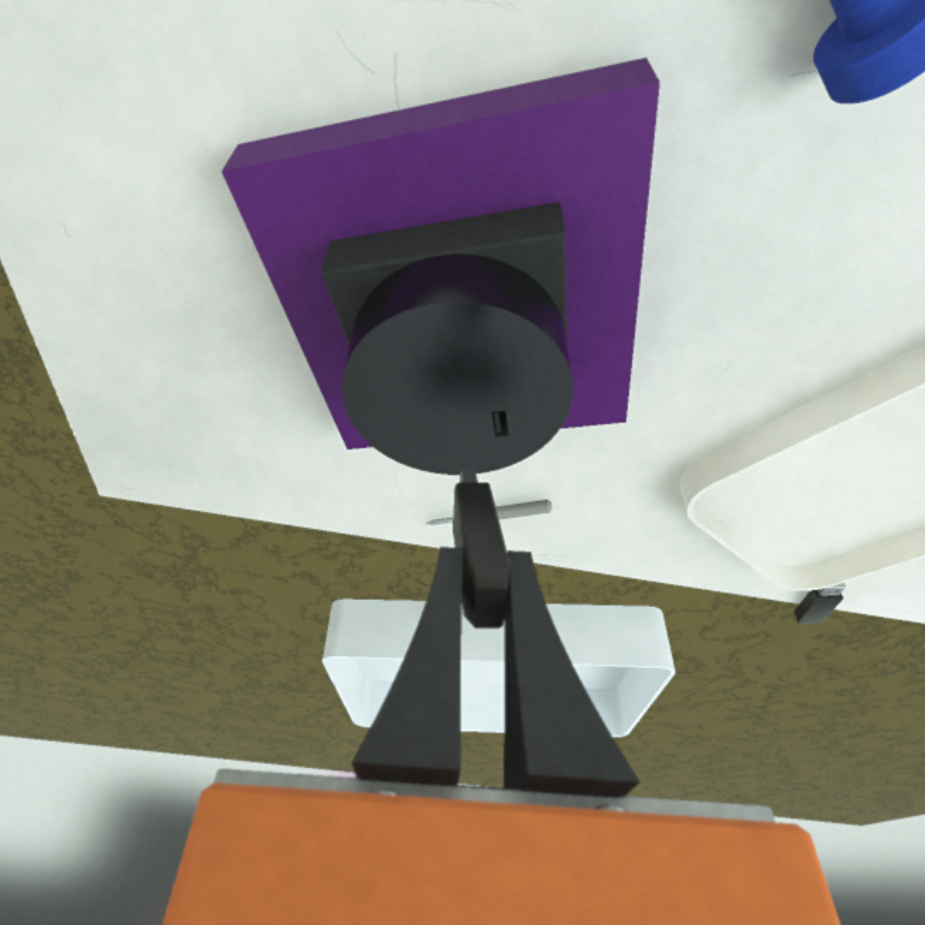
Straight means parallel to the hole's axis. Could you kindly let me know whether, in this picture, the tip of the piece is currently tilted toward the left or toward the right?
The tip is tilted toward the left.

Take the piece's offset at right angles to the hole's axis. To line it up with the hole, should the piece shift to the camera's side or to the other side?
the other side

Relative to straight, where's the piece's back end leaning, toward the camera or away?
It's leaning toward the camera.

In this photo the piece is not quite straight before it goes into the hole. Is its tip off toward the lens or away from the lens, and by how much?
Away from the lens, 20°

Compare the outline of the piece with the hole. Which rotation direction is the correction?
Counterclockwise

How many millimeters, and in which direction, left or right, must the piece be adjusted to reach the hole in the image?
10.9 mm, right

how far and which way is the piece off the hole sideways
10.9 mm left
